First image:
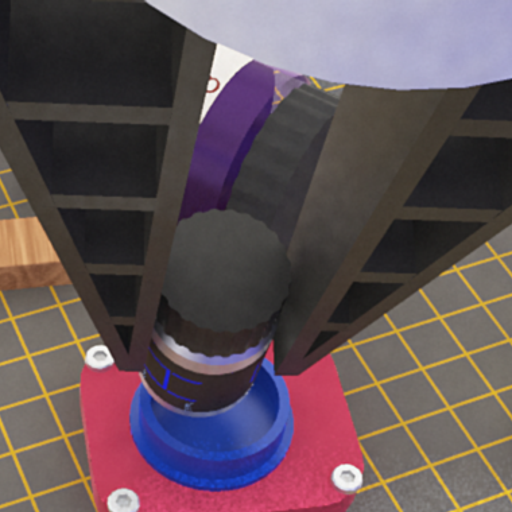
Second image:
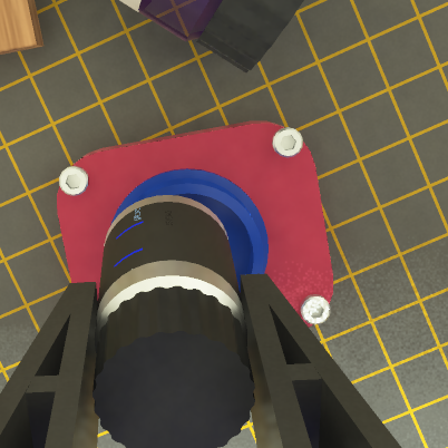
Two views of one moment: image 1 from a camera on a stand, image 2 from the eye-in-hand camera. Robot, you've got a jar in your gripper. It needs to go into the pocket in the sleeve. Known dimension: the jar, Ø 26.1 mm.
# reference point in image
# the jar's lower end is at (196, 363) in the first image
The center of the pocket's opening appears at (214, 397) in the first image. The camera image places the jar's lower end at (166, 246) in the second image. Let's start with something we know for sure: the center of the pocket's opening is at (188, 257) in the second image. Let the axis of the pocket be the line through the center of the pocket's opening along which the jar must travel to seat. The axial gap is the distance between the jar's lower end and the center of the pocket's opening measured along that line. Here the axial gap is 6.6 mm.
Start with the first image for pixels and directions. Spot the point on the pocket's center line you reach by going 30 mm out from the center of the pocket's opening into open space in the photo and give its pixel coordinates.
(227, 309)

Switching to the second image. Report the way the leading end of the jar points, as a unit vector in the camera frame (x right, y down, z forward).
[-0.01, -0.39, 0.92]

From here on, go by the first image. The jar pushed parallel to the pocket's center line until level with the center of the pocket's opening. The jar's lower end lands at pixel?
(193, 381)

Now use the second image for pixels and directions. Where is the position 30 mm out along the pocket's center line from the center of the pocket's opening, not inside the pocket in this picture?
(190, 300)

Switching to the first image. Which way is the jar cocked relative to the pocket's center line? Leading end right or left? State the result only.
Left

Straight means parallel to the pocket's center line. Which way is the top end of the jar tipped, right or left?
It's tipped right.

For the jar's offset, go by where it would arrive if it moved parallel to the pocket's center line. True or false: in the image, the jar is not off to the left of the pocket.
False

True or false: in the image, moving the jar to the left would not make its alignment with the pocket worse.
False

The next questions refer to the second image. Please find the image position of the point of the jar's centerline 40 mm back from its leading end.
(172, 371)

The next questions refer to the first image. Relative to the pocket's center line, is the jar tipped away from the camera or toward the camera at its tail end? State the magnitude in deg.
Toward, 16°

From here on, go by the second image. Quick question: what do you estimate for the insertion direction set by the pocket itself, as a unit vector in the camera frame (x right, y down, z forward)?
[0.03, -0.12, 0.99]

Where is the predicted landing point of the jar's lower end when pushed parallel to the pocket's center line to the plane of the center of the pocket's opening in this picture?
(166, 239)

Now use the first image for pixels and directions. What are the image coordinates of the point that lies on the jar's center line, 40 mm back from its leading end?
(219, 284)

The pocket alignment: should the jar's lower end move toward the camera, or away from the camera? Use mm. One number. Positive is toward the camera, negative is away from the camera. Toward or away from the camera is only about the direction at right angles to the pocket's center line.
+3.6

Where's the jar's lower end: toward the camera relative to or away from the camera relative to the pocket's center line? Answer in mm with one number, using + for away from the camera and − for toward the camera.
+3.6

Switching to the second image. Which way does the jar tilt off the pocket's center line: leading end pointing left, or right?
Left

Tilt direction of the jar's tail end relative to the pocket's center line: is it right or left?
Right
